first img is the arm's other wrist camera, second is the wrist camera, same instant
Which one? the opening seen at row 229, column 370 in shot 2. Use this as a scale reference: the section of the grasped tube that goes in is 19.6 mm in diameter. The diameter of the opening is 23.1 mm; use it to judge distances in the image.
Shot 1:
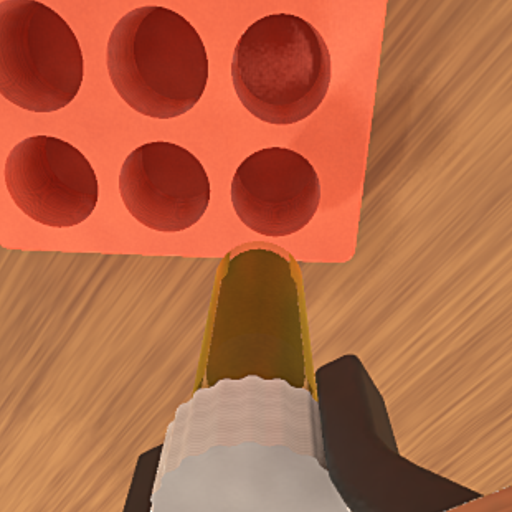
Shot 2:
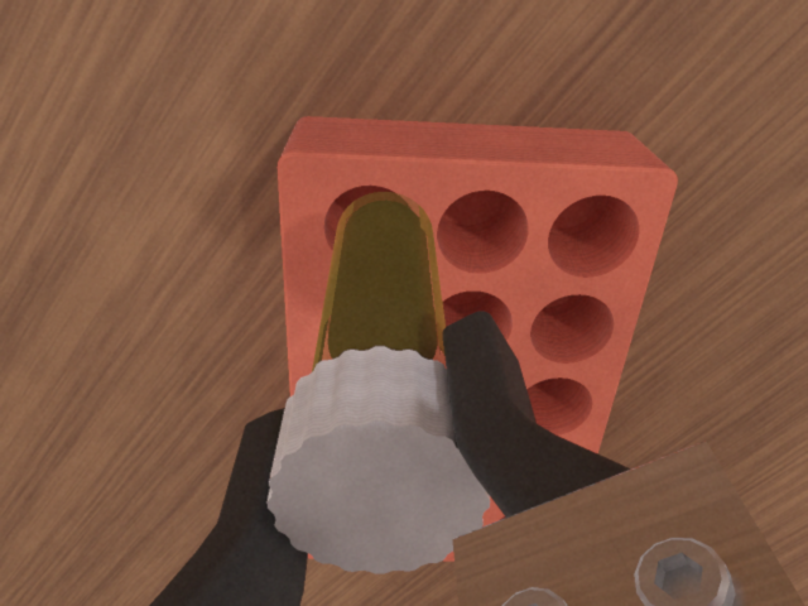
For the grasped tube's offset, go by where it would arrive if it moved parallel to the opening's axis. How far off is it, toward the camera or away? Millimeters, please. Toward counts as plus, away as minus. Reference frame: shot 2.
+12 mm

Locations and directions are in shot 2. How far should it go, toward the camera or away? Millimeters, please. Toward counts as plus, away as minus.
-12 mm

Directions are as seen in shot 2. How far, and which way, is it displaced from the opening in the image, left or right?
3 mm right

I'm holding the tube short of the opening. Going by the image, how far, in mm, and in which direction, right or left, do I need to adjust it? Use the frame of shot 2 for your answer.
3 mm, left

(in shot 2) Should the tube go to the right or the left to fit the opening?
It should go to the left.
